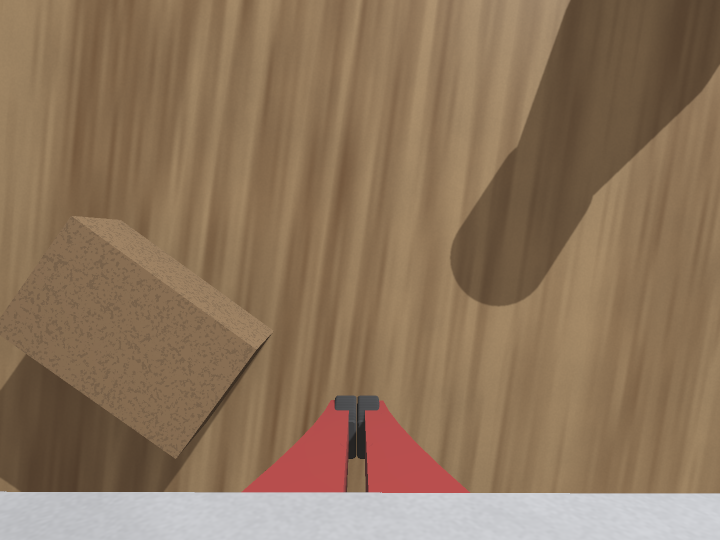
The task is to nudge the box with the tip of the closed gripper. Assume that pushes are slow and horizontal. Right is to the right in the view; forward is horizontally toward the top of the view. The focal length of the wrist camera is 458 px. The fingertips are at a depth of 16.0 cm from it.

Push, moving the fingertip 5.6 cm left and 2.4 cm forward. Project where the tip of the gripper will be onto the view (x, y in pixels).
[195, 344]

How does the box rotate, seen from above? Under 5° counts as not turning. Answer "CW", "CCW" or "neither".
neither
